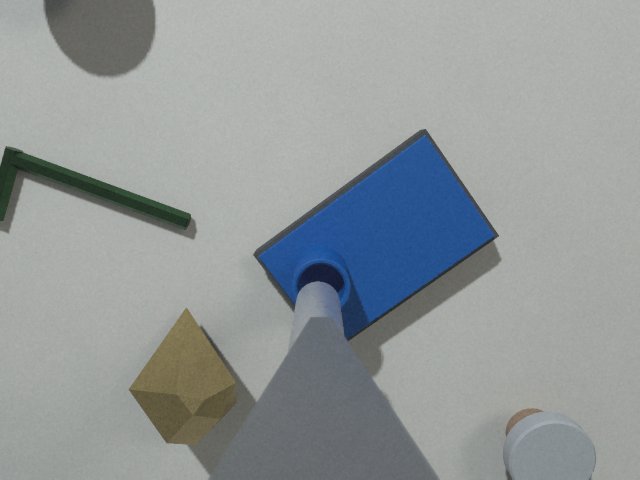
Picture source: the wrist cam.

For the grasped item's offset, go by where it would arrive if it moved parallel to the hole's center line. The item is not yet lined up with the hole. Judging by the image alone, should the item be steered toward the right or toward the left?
Toward the right
